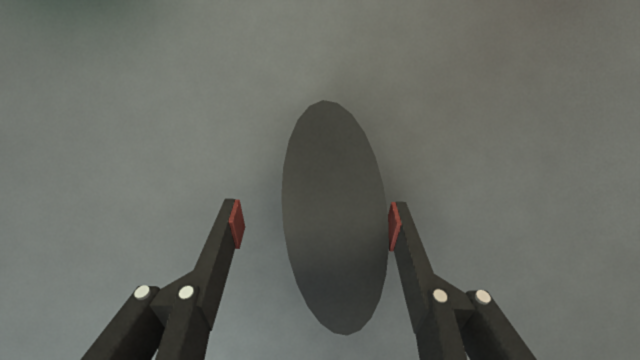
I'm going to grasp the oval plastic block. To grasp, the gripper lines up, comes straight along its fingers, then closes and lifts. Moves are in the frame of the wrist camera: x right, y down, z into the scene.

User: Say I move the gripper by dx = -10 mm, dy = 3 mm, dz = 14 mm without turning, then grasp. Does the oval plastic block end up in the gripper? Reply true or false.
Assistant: false
